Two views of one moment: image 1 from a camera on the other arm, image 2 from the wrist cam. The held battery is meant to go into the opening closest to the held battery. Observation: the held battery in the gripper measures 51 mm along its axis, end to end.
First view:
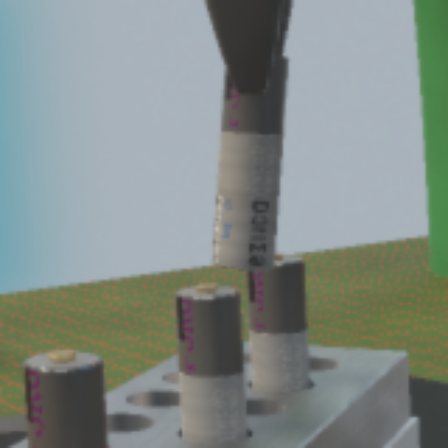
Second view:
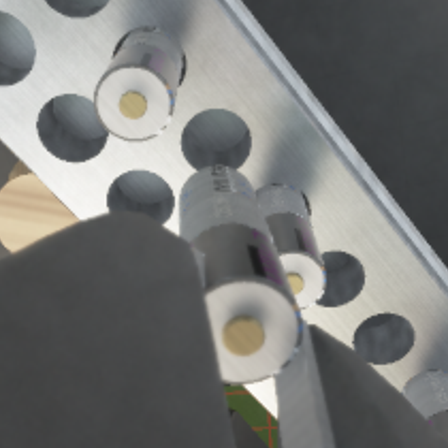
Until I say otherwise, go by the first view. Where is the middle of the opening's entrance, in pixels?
[249, 407]
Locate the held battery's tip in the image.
[242, 265]
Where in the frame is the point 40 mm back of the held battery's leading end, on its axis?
[254, 98]
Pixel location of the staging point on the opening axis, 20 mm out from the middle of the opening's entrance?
[245, 325]
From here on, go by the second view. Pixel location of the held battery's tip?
[217, 202]
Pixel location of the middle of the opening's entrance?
[216, 143]
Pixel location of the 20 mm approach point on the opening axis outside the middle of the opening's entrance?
[216, 174]
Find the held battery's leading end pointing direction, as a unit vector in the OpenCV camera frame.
[-0.05, -0.32, 0.95]
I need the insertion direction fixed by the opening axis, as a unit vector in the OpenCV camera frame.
[0.00, -0.41, 0.91]
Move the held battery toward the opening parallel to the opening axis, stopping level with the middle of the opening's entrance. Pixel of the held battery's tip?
[216, 142]
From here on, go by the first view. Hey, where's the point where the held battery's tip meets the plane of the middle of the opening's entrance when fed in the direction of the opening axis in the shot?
[250, 407]
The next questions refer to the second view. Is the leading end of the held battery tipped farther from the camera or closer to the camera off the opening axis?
farther
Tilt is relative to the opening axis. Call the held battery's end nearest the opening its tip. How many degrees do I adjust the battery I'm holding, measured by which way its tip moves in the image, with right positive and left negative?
3°
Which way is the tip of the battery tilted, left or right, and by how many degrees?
Left, 3 degrees
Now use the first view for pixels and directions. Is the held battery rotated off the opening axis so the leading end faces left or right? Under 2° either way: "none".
left
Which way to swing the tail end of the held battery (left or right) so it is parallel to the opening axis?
left
